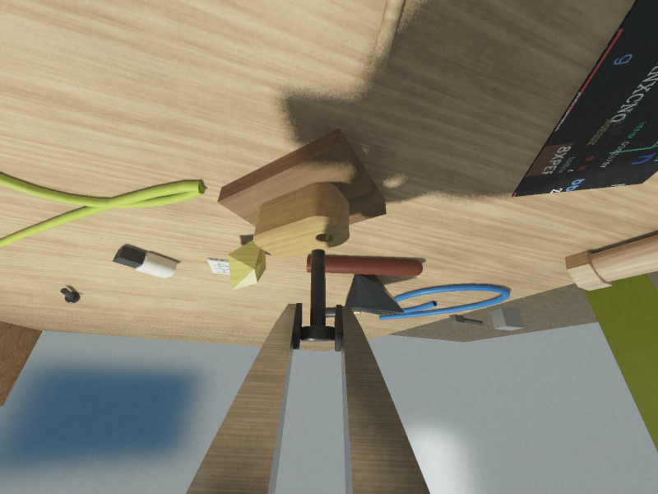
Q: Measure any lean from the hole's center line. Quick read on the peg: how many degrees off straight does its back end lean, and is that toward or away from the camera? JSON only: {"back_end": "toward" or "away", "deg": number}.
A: {"back_end": "away", "deg": 5}

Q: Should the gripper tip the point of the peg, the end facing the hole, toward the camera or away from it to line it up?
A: Away from it

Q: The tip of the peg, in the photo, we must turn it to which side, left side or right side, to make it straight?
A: right

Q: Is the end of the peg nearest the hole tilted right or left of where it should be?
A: left

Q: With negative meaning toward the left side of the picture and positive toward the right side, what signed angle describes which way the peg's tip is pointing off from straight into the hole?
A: -2°

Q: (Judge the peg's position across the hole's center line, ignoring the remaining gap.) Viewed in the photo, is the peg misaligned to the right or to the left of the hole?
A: Left

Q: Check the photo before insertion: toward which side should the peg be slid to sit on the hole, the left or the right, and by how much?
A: The right, 3 mm
